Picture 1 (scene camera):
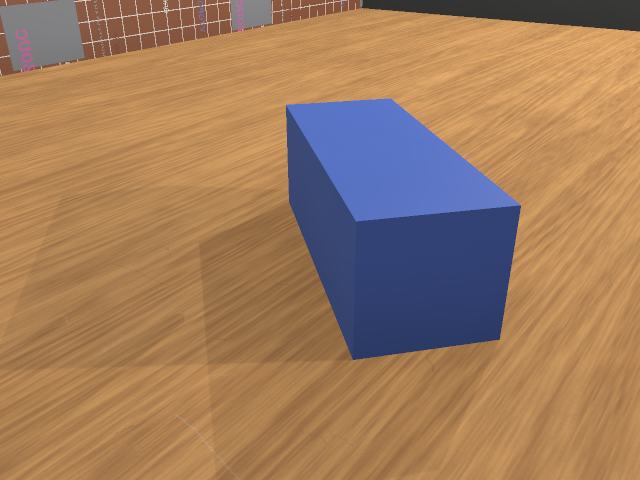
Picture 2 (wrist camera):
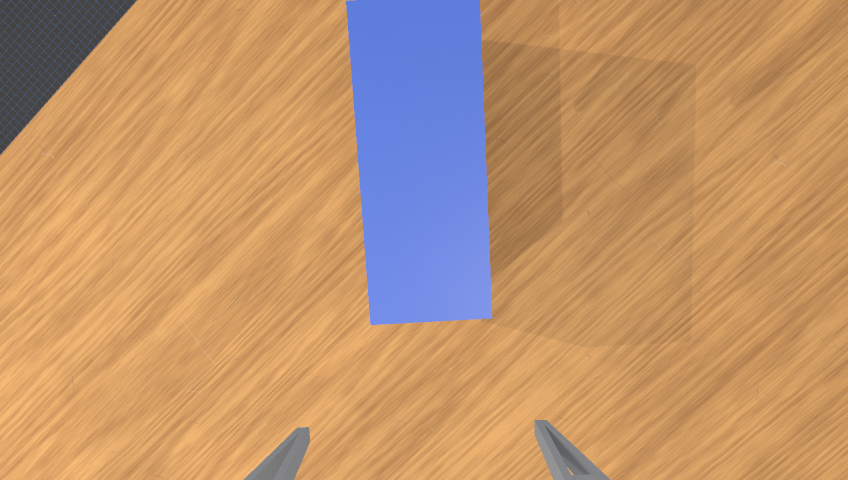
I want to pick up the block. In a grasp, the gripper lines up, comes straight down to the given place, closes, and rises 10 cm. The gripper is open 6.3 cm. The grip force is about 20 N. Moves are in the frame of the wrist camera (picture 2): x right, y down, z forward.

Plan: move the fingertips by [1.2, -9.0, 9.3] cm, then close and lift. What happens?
A finger hits the block on the way in.

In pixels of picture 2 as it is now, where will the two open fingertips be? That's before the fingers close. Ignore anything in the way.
[383, 169] and [509, 165]

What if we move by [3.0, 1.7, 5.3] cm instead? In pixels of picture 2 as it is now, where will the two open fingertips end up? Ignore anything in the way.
[418, 417] and [573, 412]

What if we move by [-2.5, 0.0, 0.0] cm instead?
[219, 434] and [444, 427]
